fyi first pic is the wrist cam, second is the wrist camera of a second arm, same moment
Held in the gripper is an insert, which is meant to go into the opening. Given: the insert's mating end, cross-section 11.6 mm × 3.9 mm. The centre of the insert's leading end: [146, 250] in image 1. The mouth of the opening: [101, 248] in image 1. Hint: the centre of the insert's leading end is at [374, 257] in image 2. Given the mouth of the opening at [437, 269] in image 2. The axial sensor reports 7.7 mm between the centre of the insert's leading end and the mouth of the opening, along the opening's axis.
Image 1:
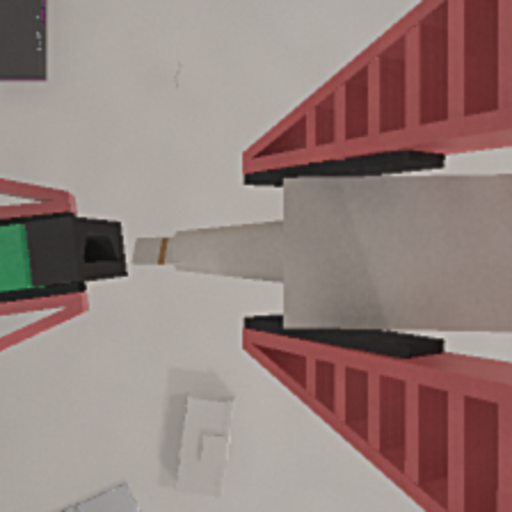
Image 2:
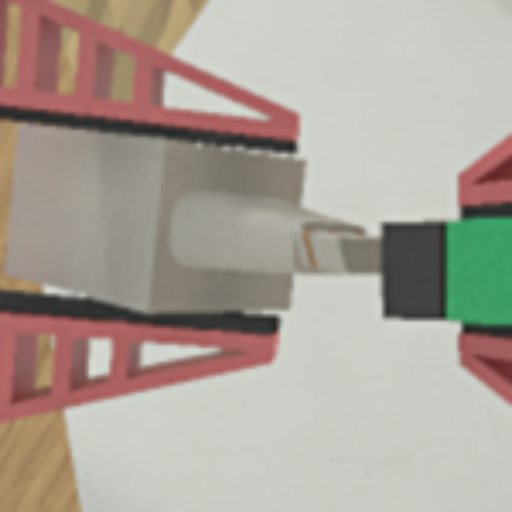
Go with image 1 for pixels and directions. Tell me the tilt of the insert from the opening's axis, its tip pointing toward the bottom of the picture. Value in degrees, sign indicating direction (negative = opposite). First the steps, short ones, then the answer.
Tip at [146, 250]
50 mm back along its center line: [488, 250]
If it were straight, that would be at [484, 201]
The difference has a component of 49.3 px toward the bottom of the picture
At about 7.2 px/mm, that's 49.3 / 7.2 = 6.8 mm
Its tail end leans asin(6.8 / 50) = 8° that way, so its tip points toward the top of the picture
Answer: -8
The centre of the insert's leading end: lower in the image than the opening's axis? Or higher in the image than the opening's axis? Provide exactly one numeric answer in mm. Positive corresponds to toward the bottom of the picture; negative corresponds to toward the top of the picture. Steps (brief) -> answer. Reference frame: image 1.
Tip at [146, 250], opening at [101, 248]
Gap along the axis ≈ 7.7 mm
Pushed straight in, it lands at [99, 257]
Its miss has a component of 8.0 px toward the bottom of the picture
Scale that way ≈ 6.48 px/mm
Offset = 8.0 / 6.48 = 1.2 mm
Answer: 1.2
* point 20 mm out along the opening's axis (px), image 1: [225, 230]
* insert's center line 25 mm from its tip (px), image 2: [222, 229]
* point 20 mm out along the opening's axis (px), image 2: [302, 269]
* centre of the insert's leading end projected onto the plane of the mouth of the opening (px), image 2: [429, 256]
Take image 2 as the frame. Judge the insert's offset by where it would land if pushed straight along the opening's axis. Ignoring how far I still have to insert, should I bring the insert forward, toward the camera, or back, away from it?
I should bring it back.
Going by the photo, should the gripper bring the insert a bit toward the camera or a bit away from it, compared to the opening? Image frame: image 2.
A bit away from the camera, 1.3 mm.
